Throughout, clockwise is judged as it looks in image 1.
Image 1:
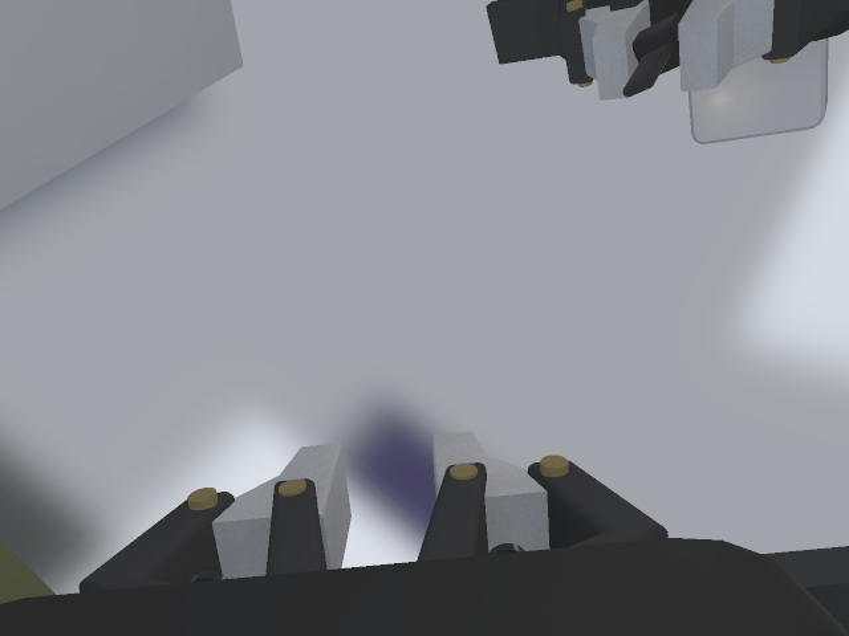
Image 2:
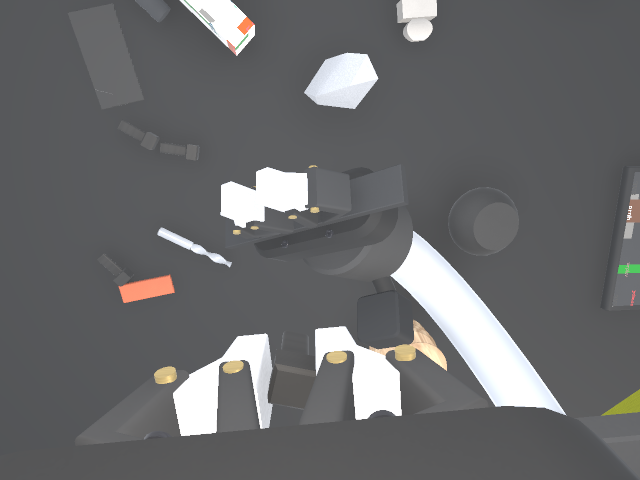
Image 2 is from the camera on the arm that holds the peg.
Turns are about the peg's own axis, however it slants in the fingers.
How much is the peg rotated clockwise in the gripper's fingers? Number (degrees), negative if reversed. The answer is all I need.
-18
